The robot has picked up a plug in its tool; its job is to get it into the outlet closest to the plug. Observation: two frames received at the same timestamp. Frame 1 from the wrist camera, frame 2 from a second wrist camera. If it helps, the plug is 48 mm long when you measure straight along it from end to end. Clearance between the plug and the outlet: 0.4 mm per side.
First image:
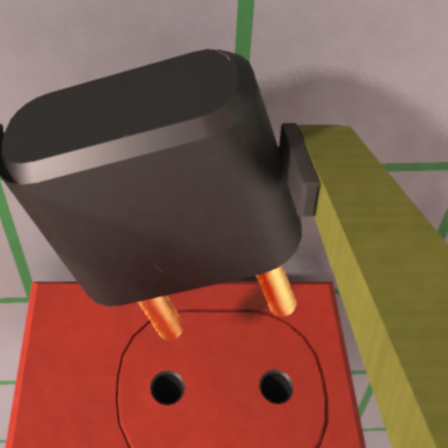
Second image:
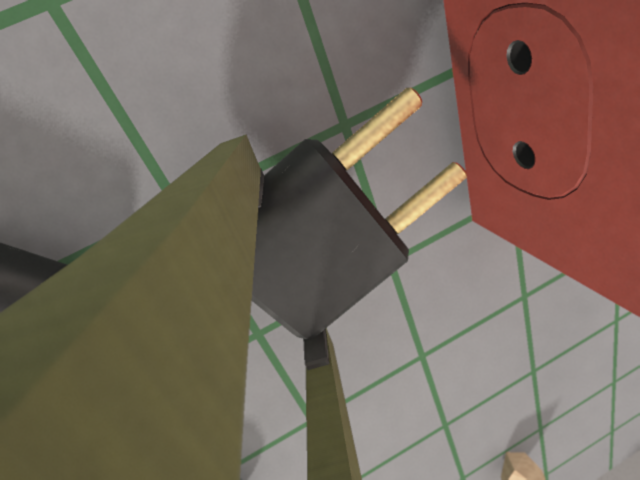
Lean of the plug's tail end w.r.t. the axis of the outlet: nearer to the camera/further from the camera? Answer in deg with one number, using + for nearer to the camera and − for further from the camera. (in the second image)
-13

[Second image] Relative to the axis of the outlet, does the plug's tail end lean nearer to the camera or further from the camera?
Further

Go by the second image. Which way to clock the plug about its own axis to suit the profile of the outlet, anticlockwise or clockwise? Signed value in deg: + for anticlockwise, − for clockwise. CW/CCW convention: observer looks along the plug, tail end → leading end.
-1

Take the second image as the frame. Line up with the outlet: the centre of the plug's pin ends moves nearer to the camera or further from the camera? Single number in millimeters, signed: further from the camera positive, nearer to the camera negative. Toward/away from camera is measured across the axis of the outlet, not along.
-4.8

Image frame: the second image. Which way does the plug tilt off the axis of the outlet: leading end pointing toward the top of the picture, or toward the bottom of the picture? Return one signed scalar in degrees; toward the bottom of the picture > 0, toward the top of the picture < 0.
-16

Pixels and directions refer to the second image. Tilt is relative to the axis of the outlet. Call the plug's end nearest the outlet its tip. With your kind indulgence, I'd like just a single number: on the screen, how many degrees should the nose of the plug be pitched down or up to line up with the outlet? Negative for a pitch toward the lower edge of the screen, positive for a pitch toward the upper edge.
-16°
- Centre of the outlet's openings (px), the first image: (222, 387)
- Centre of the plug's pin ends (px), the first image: (227, 318)
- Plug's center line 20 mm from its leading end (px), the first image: (189, 245)
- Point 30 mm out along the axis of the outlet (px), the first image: (239, 299)
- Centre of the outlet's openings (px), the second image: (521, 109)
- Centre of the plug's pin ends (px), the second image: (439, 134)
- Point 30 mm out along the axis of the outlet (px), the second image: (382, 172)
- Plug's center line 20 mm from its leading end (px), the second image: (361, 201)
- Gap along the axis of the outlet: 14.5 mm
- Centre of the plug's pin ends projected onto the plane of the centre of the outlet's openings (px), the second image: (501, 106)
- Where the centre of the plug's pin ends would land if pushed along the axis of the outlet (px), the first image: (219, 357)
